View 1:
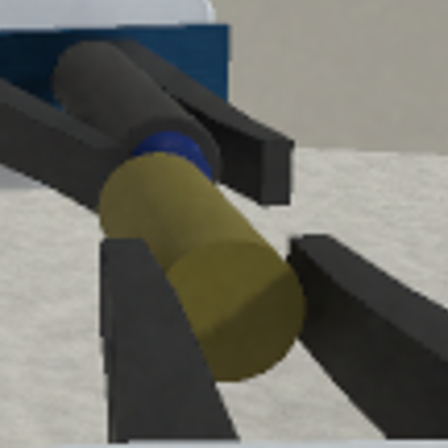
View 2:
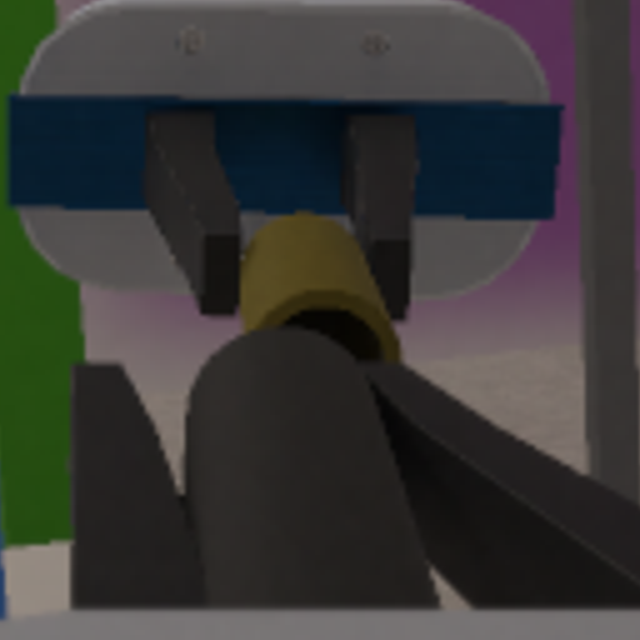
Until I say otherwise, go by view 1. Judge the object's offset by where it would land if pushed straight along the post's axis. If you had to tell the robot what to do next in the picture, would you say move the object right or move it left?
I'd say move it right.
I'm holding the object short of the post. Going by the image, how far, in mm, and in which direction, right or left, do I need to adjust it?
5.4 mm, right
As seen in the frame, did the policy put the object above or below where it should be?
Below
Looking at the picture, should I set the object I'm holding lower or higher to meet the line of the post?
higher
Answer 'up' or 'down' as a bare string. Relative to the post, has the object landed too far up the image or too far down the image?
down
